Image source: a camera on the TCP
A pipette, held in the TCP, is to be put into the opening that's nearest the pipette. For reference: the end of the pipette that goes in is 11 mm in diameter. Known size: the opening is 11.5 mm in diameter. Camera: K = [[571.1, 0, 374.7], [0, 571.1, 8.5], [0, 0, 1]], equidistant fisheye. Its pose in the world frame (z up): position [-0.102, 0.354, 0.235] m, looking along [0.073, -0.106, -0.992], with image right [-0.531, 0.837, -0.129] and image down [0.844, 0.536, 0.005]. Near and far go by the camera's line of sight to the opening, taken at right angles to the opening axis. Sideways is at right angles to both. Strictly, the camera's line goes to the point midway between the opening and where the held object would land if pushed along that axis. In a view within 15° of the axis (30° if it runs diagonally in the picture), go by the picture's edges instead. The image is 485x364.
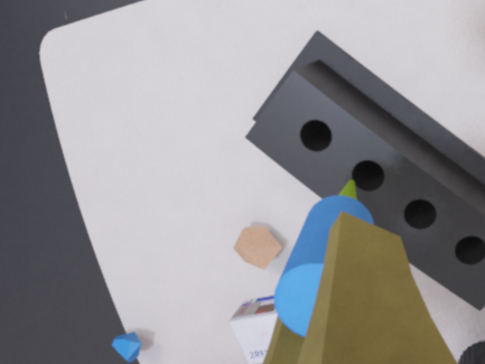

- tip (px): (351, 182)
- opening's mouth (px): (368, 175)
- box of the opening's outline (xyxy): [351, 159, 384, 191]
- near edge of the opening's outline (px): (375, 161)
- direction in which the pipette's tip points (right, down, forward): [0.04, 0.00, 1.00]
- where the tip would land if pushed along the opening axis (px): (353, 179)
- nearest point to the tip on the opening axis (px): (366, 179)
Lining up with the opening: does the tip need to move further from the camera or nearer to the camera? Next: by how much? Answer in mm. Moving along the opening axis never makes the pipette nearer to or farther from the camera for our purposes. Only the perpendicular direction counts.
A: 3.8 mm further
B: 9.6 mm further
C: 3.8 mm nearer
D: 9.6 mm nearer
C
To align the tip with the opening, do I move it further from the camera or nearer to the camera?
nearer
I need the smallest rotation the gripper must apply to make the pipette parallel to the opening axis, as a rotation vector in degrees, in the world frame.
[4, 3, 0]
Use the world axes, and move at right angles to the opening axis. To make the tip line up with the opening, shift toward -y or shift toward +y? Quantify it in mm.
3.5 mm +y
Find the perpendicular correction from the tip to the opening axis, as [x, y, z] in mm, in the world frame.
[-4.2, 3.5, 0.0]
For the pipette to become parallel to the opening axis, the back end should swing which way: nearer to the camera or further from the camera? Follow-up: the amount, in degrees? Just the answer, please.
2° further
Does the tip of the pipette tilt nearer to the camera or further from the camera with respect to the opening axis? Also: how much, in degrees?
2° further
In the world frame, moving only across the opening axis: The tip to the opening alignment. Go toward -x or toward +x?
-x
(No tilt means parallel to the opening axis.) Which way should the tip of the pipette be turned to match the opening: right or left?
Right
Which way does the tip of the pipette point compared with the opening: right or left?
Left
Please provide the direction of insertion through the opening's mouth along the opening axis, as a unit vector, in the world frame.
[0.00, 0.00, -1.00]
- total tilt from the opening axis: 5°
